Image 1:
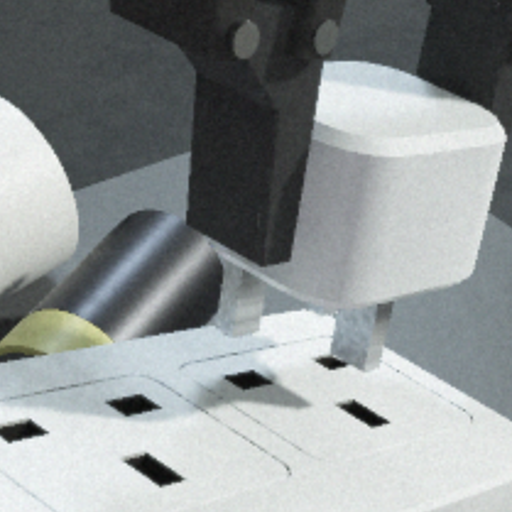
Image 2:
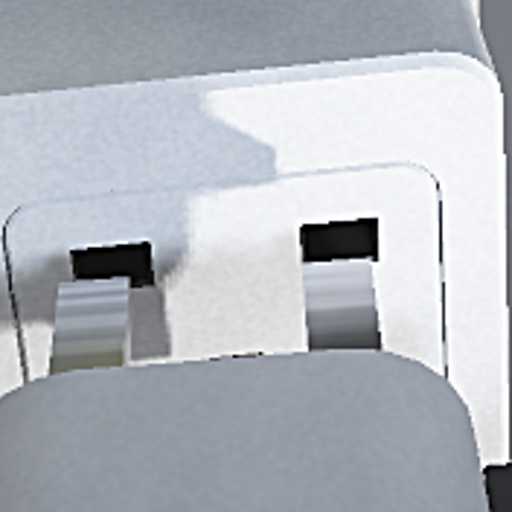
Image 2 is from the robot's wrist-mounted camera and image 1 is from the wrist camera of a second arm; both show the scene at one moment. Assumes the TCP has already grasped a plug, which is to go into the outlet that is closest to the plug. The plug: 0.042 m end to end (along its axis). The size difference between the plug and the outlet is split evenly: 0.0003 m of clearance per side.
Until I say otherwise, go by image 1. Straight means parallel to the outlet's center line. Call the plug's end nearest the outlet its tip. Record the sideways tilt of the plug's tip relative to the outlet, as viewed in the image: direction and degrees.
Right, 2.0°
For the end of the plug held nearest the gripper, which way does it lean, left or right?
left
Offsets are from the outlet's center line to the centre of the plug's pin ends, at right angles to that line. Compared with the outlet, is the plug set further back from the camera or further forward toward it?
Further back
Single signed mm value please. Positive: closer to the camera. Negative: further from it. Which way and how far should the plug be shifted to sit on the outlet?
1.4
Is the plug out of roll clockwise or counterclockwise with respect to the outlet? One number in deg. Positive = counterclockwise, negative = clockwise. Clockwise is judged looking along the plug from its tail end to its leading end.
0.1
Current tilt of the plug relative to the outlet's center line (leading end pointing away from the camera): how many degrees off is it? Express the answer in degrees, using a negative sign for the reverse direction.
1.6
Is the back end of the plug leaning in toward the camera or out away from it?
toward
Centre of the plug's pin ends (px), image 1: (321, 344)
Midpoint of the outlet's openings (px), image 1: (330, 394)
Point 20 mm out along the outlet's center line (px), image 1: (357, 286)
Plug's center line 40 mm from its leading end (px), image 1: (367, 110)
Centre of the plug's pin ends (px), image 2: (224, 365)
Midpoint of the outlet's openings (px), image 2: (233, 332)
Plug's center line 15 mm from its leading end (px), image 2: (226, 499)
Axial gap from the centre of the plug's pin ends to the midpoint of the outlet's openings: 7.9 mm
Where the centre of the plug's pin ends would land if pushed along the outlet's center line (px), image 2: (220, 304)
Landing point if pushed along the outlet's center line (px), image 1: (312, 385)
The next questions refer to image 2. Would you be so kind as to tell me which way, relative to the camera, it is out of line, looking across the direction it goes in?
Toward the camera
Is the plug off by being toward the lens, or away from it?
Toward the lens, 3.6 mm.
